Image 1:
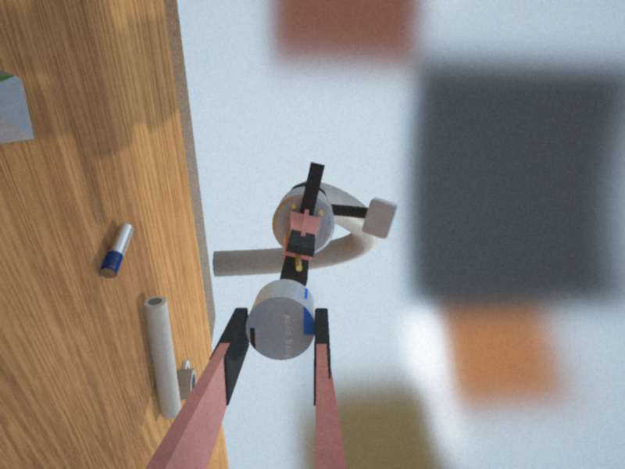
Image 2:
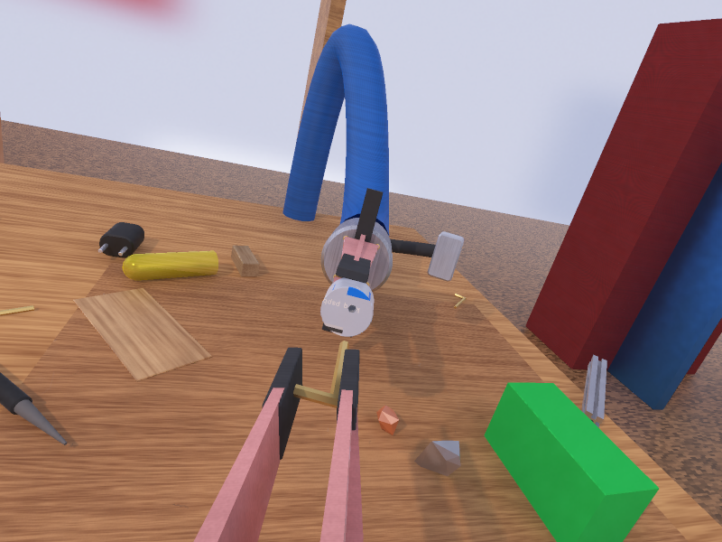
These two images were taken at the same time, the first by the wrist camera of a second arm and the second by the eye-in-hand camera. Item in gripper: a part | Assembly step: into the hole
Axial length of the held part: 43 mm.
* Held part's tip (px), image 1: x=298, y=268
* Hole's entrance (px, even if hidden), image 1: x=290, y=303
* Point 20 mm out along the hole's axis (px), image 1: x=293, y=287
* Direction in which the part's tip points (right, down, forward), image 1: [0.07, 0.25, -0.97]
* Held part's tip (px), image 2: x=344, y=344
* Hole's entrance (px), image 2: x=352, y=308
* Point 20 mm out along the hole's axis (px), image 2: x=349, y=321
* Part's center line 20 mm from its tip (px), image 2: x=340, y=368
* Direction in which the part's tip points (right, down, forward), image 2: [0.04, -0.31, 0.95]
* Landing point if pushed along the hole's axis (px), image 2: x=352, y=306
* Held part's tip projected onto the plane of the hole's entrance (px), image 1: x=293, y=303
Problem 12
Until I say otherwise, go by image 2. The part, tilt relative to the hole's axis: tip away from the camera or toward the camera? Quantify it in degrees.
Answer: 4.5 deg toward
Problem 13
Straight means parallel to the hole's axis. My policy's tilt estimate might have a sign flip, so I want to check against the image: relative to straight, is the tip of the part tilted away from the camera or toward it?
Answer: The tip is tilted toward the camera.
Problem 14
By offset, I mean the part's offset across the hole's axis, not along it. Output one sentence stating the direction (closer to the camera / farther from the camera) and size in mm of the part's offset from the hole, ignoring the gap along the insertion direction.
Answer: The part is 1.4 mm closer to the camera.
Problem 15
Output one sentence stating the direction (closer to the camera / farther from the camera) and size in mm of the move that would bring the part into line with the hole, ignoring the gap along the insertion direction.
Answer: Move it 1.4 mm farther from the camera.
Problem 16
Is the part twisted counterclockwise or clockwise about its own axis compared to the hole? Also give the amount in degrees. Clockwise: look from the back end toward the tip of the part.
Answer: Unclear from this view: probably between 20.0 deg clockwise and 9.0 deg counterclockwise. A closer look or another angle would help.
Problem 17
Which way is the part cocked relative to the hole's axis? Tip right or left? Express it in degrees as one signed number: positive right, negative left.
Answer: -1.1
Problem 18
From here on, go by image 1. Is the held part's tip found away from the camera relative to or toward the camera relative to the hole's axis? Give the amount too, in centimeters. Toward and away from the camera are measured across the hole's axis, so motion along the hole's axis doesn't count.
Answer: 0.02 cm toward
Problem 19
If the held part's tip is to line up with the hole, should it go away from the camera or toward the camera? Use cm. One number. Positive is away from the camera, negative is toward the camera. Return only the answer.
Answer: 0.02
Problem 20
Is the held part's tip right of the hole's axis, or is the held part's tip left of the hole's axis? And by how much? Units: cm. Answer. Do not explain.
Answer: 0.14 cm right
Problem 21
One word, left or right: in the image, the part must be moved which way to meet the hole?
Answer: left
